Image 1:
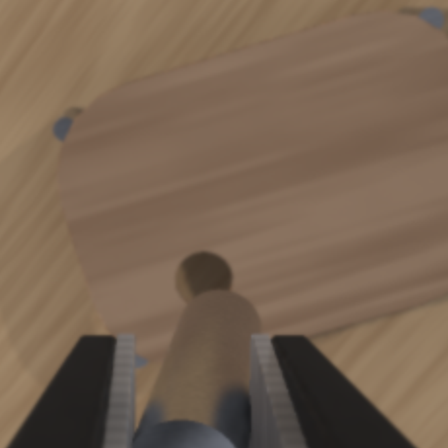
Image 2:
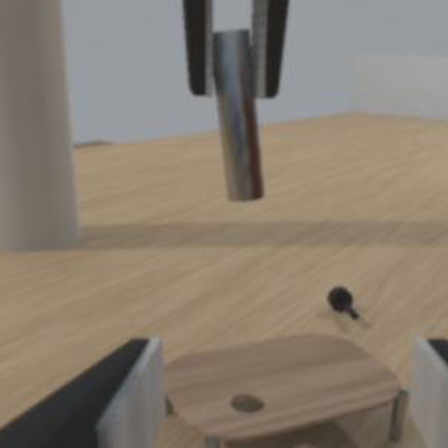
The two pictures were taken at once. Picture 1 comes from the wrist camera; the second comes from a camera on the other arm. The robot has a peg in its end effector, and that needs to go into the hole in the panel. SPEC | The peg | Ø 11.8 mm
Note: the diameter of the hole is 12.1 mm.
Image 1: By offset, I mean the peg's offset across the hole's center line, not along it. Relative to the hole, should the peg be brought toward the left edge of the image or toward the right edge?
It should be brought toward the right edge.

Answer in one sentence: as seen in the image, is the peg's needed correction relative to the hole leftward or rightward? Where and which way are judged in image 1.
Its needed correction is rightward.

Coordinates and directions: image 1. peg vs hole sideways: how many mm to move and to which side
1 mm, right

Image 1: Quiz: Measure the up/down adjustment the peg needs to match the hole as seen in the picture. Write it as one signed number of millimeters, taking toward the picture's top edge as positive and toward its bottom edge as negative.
-11 mm

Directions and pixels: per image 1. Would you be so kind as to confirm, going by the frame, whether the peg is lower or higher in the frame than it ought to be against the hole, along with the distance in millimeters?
Higher, 11 mm

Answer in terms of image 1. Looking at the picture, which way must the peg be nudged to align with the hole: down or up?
Down

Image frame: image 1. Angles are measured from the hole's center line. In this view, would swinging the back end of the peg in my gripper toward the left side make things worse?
Yes
